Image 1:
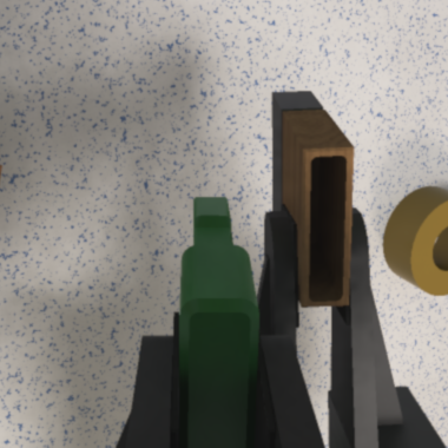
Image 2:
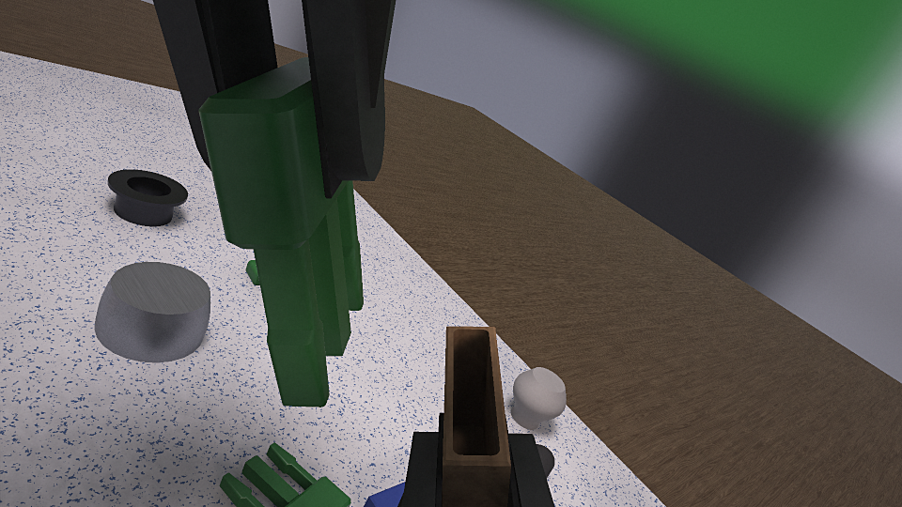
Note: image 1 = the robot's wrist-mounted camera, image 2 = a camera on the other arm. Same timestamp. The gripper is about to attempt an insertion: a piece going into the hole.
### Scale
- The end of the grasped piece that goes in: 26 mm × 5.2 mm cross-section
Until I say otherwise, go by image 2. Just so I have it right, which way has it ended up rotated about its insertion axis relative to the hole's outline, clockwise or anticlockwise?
Clockwise
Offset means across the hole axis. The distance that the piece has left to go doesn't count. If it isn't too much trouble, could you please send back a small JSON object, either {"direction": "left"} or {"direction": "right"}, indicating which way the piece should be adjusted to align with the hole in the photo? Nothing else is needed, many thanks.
{"direction": "right"}
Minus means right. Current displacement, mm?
20 mm
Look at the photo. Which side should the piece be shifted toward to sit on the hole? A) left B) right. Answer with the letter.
B
